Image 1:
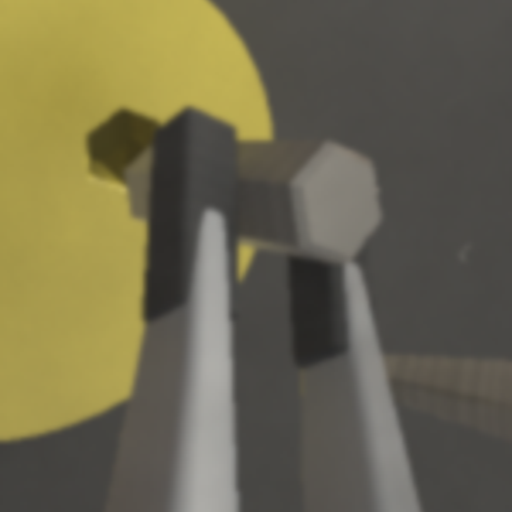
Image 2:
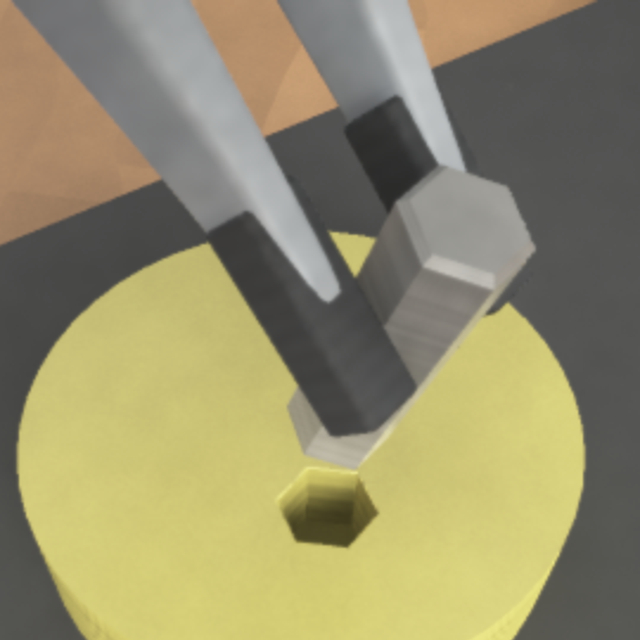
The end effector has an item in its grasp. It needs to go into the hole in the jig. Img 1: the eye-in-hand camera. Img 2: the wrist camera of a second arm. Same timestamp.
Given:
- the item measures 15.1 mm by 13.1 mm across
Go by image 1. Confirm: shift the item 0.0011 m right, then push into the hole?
No. Tilt the item's rear end 7 degrees left and 16 degrees toward the bottom of the picture, pivoting on its tip. Turn it 2 degrees counterclockwise, as seen from its rear end. Then make that move, and slide it straight in.
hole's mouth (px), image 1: (124, 149)
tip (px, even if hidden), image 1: (160, 185)
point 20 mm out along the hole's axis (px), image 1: (168, 186)
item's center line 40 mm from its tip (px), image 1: (318, 201)
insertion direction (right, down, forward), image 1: [-0.46, -0.22, 0.86]
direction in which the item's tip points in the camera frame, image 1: [-0.55, 0.07, 0.83]
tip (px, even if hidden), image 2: (335, 425)
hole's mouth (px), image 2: (327, 506)
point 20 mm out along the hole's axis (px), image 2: (333, 427)
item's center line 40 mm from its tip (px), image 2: (451, 248)
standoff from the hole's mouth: 0.0193 m
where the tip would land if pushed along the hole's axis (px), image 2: (329, 500)
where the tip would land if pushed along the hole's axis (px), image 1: (119, 149)
